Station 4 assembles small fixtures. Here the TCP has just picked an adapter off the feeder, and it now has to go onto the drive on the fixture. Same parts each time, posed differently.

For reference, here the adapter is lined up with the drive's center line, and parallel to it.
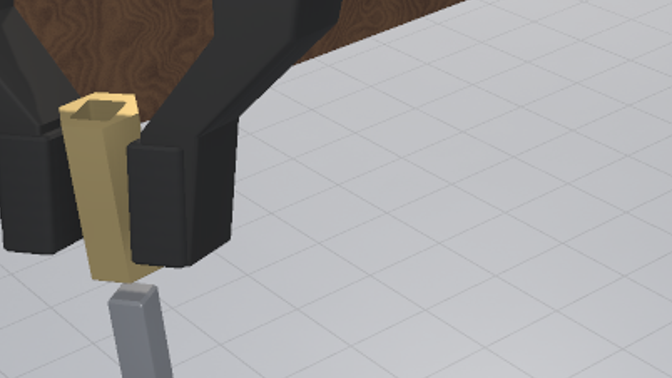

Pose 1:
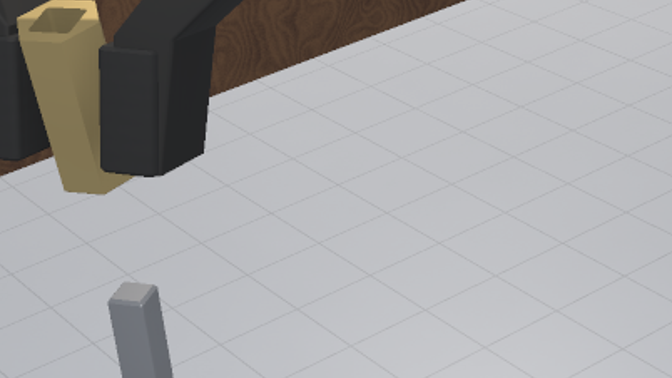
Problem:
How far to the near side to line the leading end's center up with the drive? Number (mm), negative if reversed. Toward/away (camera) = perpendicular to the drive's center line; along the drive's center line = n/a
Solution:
0.6
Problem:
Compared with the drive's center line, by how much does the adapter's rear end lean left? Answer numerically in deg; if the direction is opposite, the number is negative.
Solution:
4
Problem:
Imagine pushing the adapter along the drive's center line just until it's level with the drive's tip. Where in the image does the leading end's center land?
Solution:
[122, 291]
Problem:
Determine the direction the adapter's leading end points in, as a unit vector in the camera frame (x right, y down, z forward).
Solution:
[0.13, 0.78, 0.62]

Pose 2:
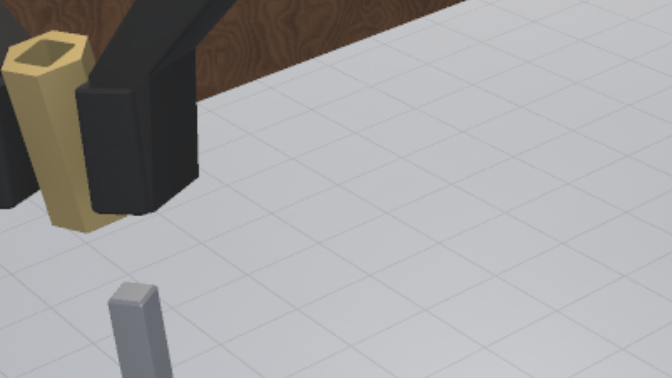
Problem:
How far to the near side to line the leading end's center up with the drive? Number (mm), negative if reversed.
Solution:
-6.8
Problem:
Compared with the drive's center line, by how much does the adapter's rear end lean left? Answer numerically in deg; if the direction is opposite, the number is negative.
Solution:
5
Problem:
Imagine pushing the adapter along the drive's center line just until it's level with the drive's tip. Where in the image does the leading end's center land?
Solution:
[114, 317]
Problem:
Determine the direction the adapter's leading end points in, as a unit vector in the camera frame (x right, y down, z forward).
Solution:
[0.16, 0.80, 0.58]

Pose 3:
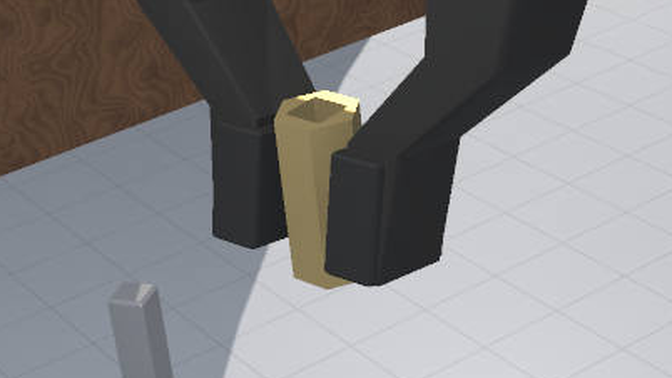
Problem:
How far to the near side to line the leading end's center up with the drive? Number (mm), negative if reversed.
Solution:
-11.3
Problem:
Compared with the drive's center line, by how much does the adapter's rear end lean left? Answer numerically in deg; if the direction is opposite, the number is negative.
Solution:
0
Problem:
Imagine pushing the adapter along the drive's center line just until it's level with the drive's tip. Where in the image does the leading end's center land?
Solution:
[337, 298]
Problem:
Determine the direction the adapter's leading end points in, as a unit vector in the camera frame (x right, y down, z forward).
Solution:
[0.08, 0.86, 0.51]

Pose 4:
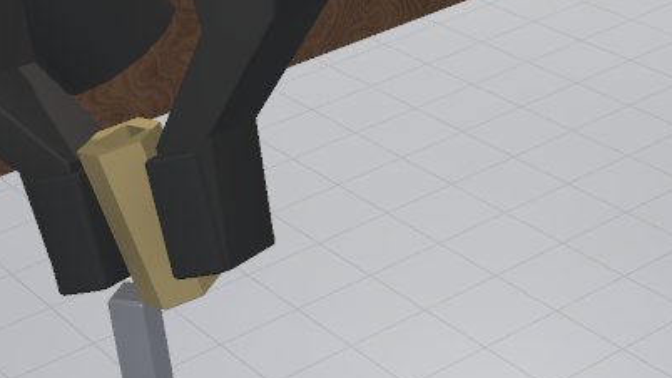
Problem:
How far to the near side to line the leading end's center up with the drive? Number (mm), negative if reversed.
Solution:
-5.2
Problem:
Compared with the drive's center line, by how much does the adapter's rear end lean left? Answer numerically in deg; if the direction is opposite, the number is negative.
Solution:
12
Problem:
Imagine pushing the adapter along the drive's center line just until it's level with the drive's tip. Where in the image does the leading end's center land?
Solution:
[184, 299]
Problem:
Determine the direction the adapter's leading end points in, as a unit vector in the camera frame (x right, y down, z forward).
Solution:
[0.31, 0.86, 0.41]

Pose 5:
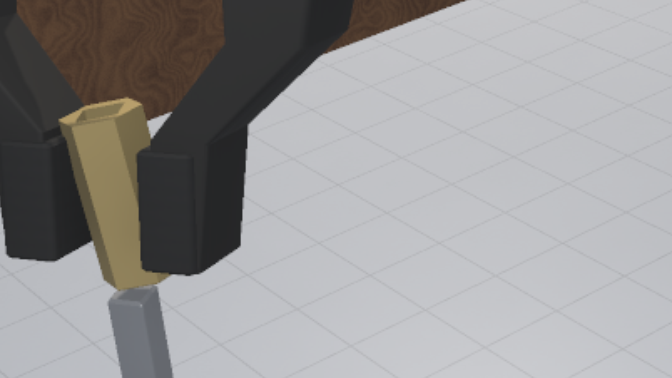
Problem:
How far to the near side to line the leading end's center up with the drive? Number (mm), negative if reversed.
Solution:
-2.2
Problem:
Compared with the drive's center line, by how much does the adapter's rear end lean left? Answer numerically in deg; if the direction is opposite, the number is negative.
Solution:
5
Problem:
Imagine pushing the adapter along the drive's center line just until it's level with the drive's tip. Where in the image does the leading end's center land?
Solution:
[148, 295]
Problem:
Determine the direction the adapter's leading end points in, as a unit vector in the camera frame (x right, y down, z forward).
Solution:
[0.20, 0.92, 0.35]

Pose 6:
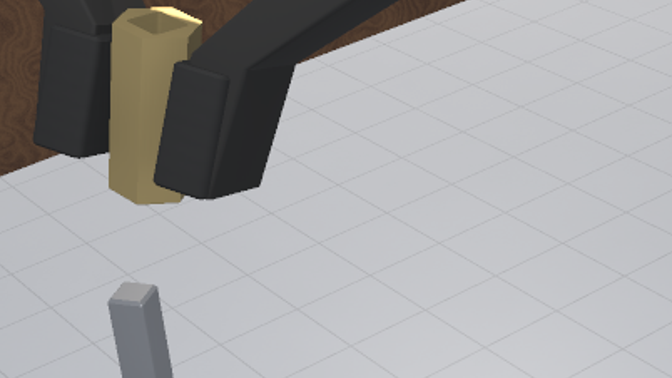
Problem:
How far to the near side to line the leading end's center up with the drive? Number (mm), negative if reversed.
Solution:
-2.0
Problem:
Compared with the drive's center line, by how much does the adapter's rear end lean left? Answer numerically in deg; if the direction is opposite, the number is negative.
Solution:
-10
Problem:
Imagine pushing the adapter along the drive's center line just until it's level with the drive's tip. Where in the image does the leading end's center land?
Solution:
[169, 291]
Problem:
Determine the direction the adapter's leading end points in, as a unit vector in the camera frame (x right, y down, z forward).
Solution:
[-0.10, 0.87, 0.49]

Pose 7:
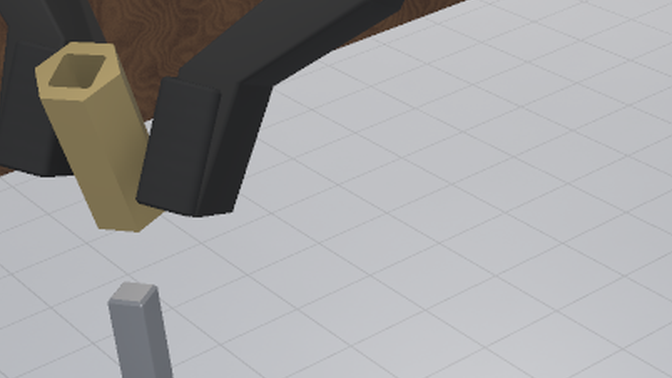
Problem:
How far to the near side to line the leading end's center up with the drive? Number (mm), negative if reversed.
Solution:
-7.7
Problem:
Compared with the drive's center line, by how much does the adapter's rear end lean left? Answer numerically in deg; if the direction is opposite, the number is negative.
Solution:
9
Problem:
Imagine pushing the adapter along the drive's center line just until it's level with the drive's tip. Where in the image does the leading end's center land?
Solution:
[152, 313]
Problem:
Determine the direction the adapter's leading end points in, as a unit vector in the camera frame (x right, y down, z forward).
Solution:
[0.18, 0.66, 0.73]
